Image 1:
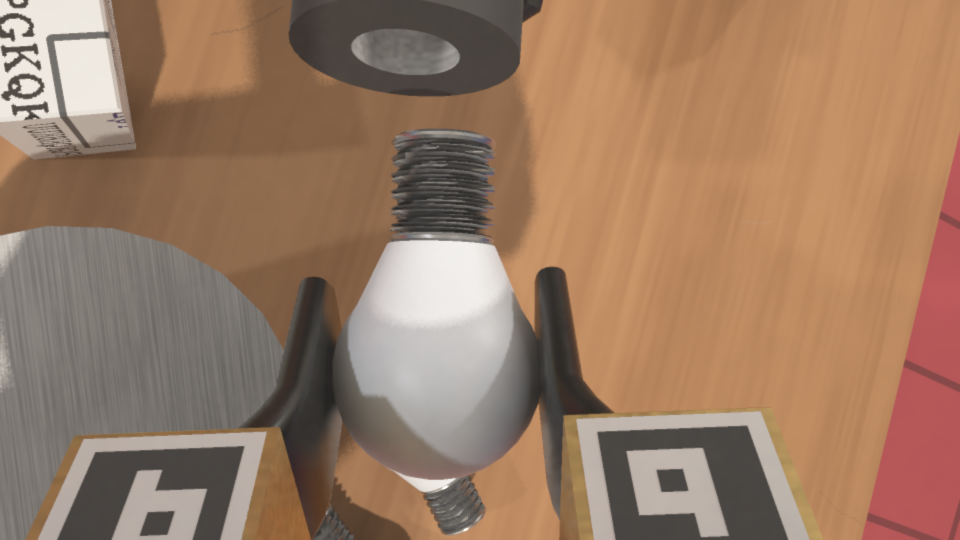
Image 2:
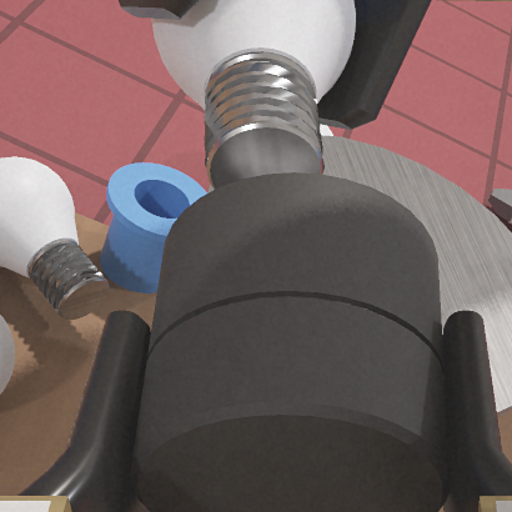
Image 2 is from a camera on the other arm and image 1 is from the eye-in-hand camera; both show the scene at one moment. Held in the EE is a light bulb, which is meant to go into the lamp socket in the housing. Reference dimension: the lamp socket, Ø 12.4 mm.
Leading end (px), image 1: x=444, y=139
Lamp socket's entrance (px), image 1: x=405, y=53
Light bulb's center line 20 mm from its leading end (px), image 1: x=439, y=317
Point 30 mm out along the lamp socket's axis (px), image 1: x=384, y=313
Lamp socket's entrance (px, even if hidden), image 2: x=301, y=271
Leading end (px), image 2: x=265, y=171
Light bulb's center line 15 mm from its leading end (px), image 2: x=258, y=78
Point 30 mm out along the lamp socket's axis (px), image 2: x=310, y=67
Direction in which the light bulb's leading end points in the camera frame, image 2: [0.11, 0.77, -0.63]
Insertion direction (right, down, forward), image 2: [0.00, 0.81, -0.59]
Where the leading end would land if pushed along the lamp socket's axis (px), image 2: x=259, y=246
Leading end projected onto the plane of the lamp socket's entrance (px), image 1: x=450, y=56

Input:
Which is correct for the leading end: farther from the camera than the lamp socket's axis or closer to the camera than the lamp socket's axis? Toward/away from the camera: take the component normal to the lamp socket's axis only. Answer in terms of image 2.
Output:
Closer

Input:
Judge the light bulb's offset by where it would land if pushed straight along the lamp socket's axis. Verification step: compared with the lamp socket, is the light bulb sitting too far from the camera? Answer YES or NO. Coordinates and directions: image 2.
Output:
NO

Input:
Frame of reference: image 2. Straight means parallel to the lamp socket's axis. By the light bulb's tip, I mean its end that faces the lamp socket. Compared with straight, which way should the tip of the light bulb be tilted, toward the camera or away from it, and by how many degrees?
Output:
Away from the camera, 3.8°

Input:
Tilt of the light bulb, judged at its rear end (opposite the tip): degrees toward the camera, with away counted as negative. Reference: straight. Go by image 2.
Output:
-3.8°

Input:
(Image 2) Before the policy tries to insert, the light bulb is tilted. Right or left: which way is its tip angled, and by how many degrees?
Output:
Right, 5.7 degrees

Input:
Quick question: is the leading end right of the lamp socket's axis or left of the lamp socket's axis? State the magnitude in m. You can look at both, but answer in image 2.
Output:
0.004 m left

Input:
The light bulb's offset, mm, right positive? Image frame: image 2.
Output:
-4 mm
